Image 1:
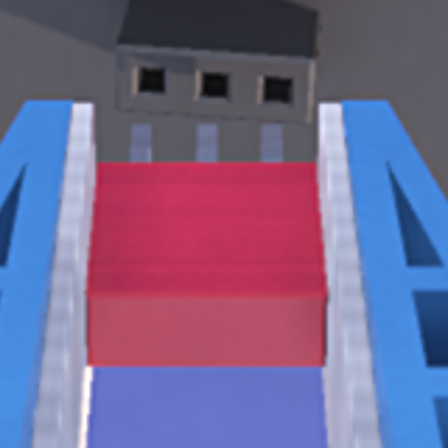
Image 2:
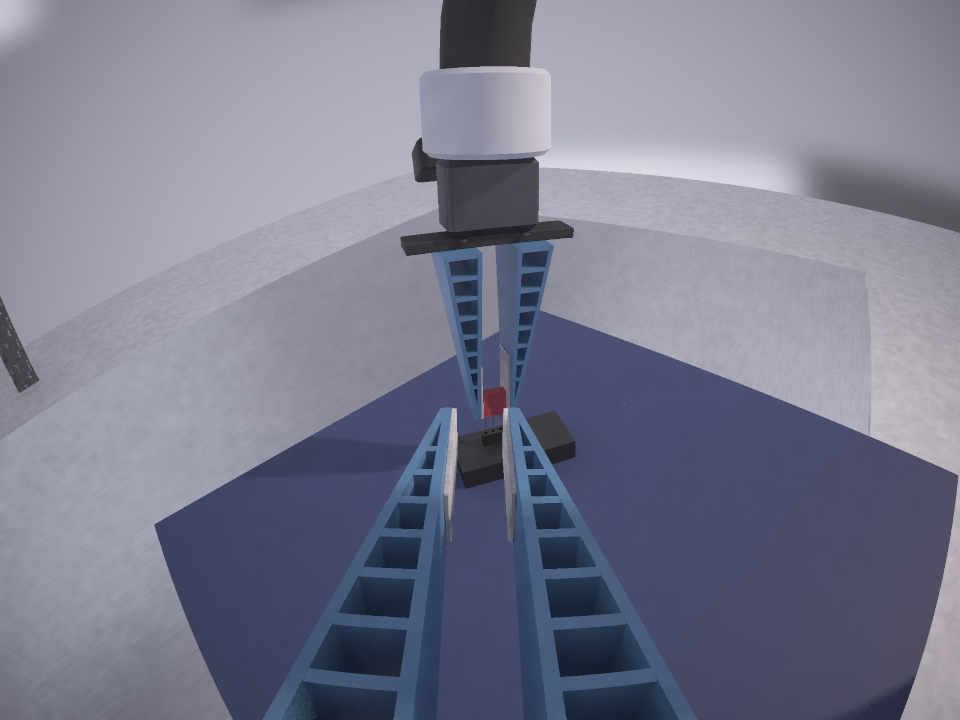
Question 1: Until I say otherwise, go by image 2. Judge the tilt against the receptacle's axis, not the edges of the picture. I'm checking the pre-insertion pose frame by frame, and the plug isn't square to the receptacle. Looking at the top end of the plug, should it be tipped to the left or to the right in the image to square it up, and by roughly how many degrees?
To the left, about 5°
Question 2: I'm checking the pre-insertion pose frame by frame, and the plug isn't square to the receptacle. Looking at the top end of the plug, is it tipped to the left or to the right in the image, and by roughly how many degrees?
To the right, about 5°
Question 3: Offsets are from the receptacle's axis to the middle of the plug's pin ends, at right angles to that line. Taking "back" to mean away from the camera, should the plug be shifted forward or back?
back
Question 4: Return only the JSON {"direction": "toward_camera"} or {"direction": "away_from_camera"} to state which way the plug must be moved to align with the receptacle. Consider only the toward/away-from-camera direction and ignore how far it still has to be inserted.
{"direction": "away_from_camera"}
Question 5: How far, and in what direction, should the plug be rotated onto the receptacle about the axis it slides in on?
2 degrees clockwise
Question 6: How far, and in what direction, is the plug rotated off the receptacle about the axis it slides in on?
2 degrees counterclockwise
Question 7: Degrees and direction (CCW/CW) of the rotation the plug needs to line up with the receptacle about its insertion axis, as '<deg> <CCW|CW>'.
2 CW
